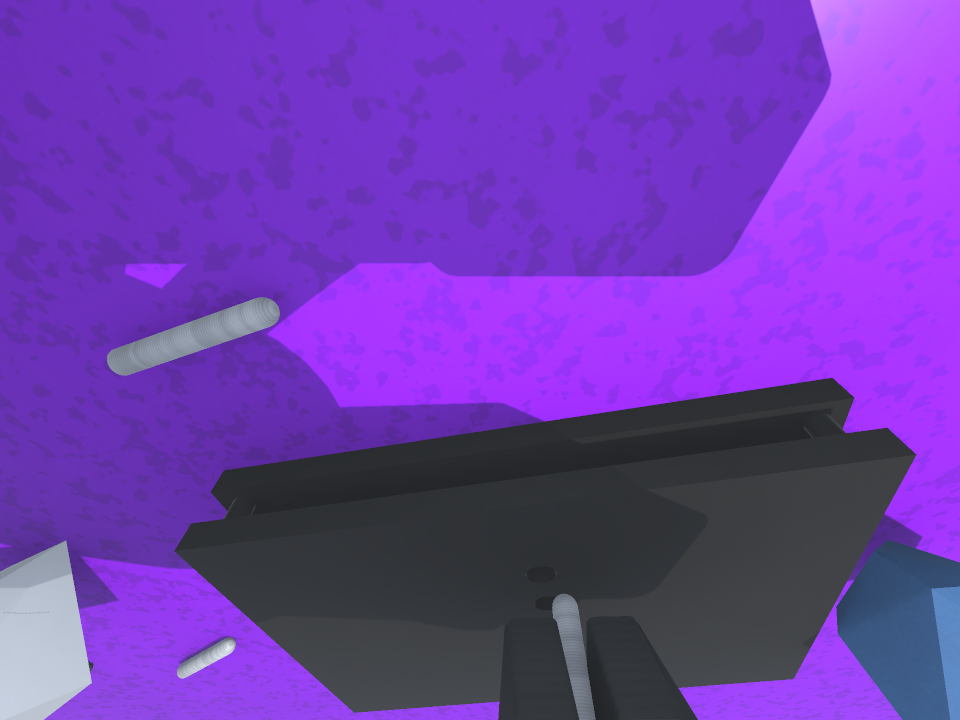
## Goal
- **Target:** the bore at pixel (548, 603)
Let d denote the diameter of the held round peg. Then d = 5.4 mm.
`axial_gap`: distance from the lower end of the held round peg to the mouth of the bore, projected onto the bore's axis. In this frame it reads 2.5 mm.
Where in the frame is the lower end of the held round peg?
[563, 595]

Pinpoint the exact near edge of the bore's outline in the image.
[547, 596]

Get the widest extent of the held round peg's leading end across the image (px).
11 px

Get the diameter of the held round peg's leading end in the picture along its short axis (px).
5 px

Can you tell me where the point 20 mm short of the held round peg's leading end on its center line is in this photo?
[579, 712]

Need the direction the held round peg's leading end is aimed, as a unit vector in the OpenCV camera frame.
[0.01, -0.61, 0.79]

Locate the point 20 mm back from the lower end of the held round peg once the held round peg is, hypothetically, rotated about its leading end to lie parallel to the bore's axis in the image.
[581, 710]

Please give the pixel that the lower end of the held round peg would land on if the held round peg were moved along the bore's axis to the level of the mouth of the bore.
[561, 583]

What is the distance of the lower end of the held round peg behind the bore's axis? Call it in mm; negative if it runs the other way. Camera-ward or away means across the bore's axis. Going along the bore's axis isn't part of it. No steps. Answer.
-8.6

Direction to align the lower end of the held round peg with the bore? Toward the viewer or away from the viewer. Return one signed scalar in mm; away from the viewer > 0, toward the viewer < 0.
+8.6

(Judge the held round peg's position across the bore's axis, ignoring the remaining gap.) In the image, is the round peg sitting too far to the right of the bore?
Yes

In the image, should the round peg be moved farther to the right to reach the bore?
No

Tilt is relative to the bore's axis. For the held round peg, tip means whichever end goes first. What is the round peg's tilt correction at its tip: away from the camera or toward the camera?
The tip needs 2° away from the camera.

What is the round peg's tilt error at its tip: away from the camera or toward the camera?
The tip is off by 2° toward the camera.

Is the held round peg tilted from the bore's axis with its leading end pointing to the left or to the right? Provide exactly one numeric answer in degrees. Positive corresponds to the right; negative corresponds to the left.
+1
